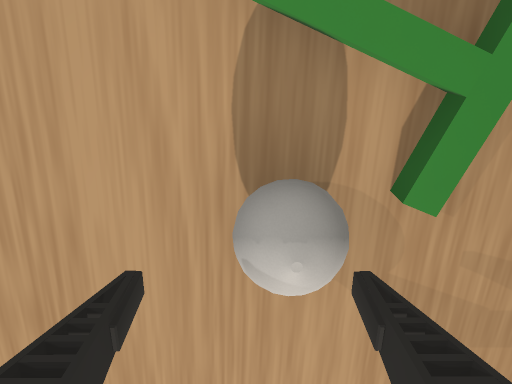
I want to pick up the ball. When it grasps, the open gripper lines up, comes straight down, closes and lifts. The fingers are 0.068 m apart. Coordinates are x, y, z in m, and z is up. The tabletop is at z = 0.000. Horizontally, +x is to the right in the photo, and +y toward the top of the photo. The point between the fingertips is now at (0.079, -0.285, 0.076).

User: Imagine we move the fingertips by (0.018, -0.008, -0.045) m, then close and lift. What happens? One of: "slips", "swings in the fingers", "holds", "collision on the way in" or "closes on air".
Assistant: holds

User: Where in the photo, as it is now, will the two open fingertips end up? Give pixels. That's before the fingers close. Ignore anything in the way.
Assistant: (213, 237) and (366, 238)

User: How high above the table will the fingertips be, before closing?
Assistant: 0.031 m
